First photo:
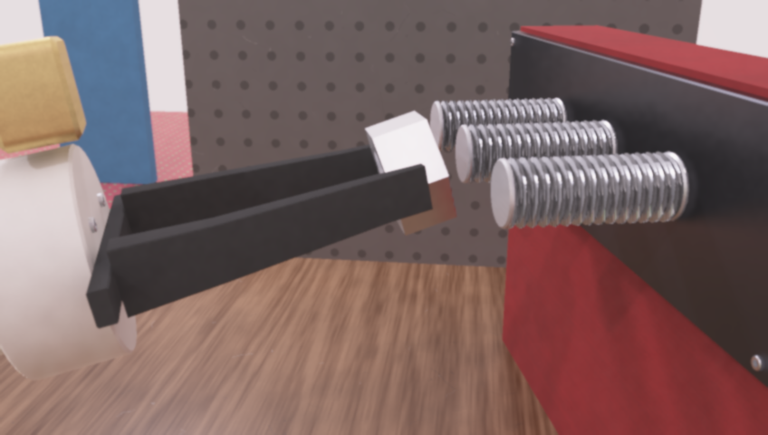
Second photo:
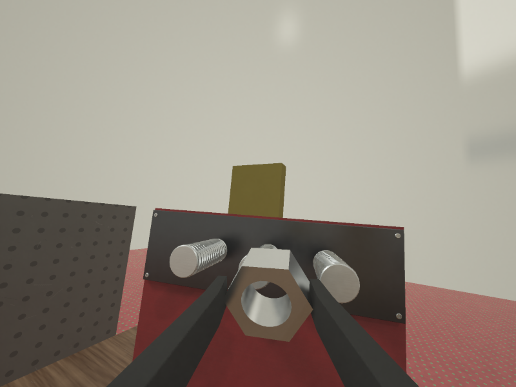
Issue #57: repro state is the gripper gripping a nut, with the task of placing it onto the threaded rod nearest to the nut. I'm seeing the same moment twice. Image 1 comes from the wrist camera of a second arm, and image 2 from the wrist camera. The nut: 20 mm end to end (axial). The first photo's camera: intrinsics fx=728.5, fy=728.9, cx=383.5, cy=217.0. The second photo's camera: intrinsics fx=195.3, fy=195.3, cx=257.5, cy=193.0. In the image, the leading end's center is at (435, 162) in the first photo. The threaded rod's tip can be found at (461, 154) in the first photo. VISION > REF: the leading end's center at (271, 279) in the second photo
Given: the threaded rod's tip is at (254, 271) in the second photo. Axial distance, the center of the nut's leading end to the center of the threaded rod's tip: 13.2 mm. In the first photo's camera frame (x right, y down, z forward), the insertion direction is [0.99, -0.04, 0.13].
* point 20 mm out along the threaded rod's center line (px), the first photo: (412, 155)
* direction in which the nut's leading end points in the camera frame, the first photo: [0.94, -0.34, 0.04]
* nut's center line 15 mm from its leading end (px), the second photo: (267, 296)
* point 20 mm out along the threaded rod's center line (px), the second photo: (246, 280)
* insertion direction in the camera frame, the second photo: [0.20, 0.14, 0.97]
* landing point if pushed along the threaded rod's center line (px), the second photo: (273, 273)
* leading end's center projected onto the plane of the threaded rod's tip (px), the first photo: (469, 161)

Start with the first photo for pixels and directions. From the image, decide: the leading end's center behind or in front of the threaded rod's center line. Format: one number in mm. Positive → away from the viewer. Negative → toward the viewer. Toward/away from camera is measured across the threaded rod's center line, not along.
-12.7

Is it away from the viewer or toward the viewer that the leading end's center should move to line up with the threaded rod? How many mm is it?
12.7 mm away

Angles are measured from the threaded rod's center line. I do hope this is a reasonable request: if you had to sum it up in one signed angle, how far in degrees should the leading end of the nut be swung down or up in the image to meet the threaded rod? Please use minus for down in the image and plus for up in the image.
-18°

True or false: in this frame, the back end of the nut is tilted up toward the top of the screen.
False

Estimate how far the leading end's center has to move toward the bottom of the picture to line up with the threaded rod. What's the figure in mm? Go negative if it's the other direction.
-3.0

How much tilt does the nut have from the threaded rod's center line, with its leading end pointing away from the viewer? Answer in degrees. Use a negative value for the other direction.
-3

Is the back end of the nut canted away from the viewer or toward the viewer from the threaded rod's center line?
away
